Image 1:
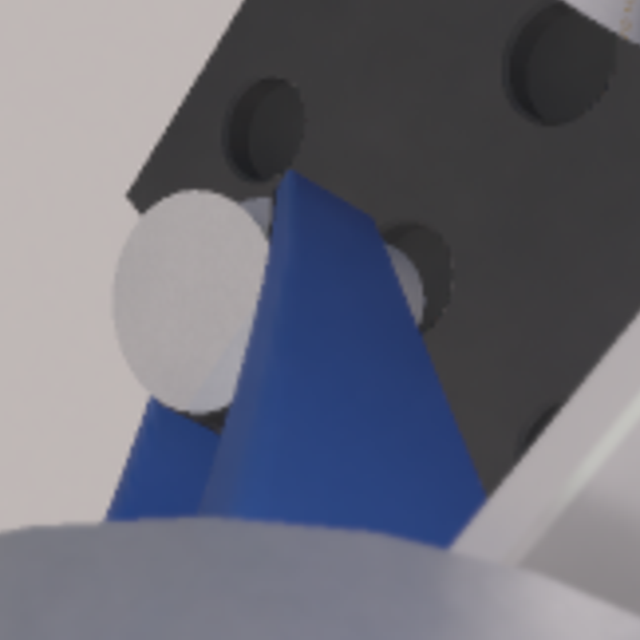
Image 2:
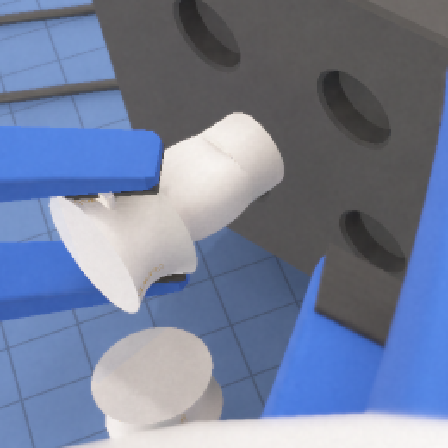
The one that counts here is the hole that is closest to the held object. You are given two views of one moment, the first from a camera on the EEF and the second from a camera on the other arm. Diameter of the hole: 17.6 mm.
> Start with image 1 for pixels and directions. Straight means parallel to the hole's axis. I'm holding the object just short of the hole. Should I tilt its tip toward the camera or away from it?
Toward the camera.
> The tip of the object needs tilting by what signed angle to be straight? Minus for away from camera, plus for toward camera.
+5°
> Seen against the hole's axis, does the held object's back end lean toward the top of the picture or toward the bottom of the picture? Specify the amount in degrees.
4° down
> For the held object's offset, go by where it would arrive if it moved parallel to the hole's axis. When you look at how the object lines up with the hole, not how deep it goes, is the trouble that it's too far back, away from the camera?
No
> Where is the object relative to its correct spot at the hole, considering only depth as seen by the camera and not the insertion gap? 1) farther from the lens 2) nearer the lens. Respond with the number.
2
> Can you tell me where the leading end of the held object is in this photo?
(376, 300)
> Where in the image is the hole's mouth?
(401, 278)
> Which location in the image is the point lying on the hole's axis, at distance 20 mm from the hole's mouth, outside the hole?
(317, 265)
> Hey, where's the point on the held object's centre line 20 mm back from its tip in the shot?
(289, 301)
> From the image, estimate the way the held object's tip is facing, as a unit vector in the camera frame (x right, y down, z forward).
[0.55, 0.00, 0.84]
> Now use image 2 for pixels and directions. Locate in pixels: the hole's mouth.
(353, 110)
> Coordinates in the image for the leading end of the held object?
(257, 146)
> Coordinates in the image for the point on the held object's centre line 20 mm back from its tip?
(175, 201)
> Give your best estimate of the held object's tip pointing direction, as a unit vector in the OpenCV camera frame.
[0.67, -0.53, 0.53]
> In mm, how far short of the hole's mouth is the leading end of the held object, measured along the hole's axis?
17.3 mm
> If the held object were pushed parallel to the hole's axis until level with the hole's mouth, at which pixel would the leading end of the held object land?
(316, 98)
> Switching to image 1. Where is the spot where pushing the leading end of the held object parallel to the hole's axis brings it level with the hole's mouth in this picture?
(448, 310)
